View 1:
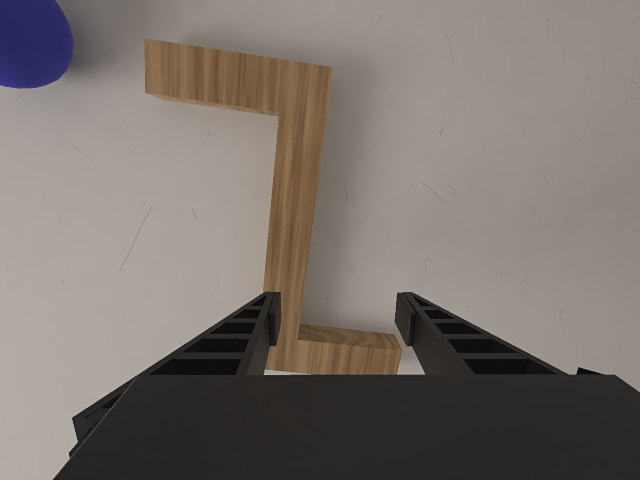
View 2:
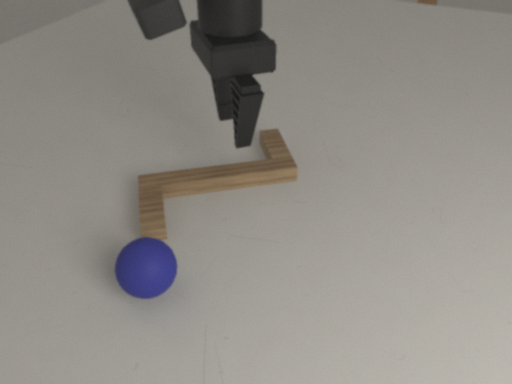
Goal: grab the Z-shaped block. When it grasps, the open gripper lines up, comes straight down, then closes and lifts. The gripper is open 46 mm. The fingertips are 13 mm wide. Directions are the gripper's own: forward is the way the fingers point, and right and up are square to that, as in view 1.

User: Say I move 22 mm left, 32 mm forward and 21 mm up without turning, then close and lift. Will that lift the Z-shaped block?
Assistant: Yes
